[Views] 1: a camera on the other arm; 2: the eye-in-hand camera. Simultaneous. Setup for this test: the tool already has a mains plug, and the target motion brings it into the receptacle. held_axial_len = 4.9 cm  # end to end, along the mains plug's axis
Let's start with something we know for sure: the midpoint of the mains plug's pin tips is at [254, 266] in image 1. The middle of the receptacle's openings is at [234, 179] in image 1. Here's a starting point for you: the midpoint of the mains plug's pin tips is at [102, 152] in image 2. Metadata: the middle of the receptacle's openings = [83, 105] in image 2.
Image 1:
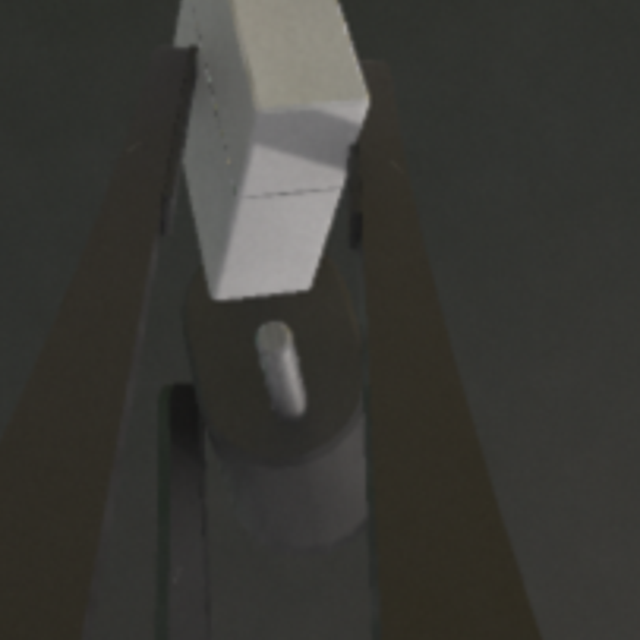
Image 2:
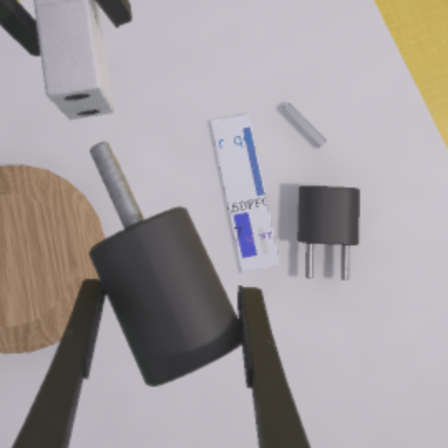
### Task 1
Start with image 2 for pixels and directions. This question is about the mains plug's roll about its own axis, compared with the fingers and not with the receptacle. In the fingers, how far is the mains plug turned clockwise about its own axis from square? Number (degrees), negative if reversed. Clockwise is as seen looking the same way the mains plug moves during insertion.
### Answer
-1

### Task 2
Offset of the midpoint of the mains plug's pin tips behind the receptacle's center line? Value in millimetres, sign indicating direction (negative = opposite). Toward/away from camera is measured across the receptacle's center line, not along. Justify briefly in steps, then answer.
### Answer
Image 2: tip at [102, 152], receptacle at [83, 105]
Image 1: tip at [254, 266], receptacle at [234, 179]
Let g be the gap along the axis, d the offset away from image 2's camera, and s the offset to the right in image 2
s ≈ 2.8 mm
In image 2 it looks 10.9 mm out along the axis: 0.98 g + 0.21 d = 10.9
In image 1 it looks 9.4 mm out along the axis: 0.58 g - 0.71 d - 0.39 s = 9.4
Solving: g = 12.2 mm, d = -4.8 mm
Final answer: -4.8

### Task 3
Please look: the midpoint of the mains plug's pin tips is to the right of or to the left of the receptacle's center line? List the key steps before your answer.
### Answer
Tip at [102, 152], receptacle at [83, 105]
Gap along the axis ≈ 12.2 mm
Pushed straight in, it lands at [94, 99]
Its miss has a component of 12.5 px to the right
Scale that way ≈ 4.41 px/mm
Offset = 12.5 / 4.41 = 2.8 mm
Final answer: Right

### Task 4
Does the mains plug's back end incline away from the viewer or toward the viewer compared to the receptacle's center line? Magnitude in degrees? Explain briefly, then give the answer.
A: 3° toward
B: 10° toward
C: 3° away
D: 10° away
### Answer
If it were straight, the mains plug would be seen about 82° from end-on
It's seen about 79° from end-on
Its back end leans 82 - 79 = 3° toward the viewer, so its tip points away from the viewer
Final answer: A
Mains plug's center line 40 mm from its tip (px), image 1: [291, 412]
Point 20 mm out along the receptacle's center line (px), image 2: [95, 191]
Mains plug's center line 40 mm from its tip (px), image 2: [179, 320]
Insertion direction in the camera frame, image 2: [-0.15, -0.97, 0.17]
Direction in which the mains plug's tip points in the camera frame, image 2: [-0.42, -0.89, 0.19]
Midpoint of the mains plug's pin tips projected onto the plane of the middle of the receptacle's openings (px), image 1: [269, 209]

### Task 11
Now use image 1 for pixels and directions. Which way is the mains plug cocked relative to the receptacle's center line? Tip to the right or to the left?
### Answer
Left

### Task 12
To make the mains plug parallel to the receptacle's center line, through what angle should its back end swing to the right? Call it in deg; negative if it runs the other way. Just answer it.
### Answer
-15
